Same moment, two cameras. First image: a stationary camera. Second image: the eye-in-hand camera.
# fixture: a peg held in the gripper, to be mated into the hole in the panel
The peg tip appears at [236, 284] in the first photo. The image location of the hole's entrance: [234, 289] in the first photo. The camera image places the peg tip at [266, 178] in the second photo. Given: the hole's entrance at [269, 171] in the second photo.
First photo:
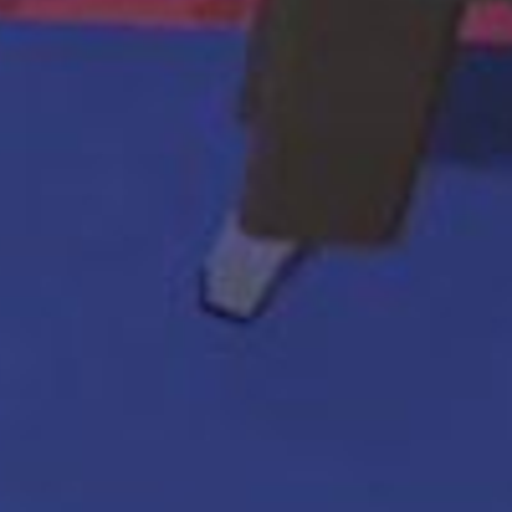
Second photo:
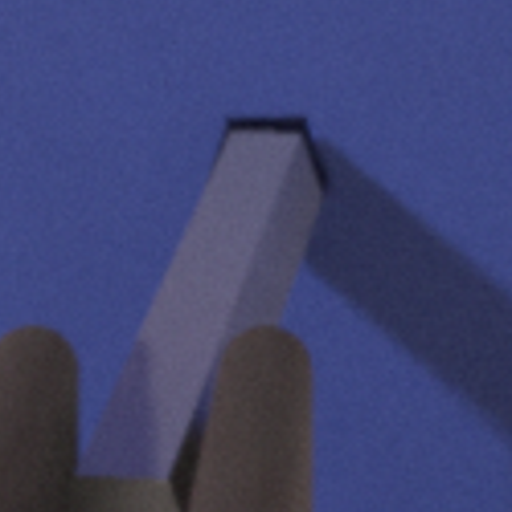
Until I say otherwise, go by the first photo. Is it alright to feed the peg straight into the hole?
Not yet. Swing the peg's back end 6° left and 5° to the far side, pivoting on its tip. Then guide it straight in.
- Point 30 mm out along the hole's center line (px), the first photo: [262, 159]
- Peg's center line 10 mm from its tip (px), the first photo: [253, 251]
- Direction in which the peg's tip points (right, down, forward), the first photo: [-0.04, 0.52, 0.85]
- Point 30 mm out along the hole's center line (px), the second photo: [233, 347]
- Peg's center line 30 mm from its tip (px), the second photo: [174, 406]
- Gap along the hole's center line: 2 mm
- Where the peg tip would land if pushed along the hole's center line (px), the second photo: [267, 171]
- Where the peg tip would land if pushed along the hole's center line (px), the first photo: [235, 290]
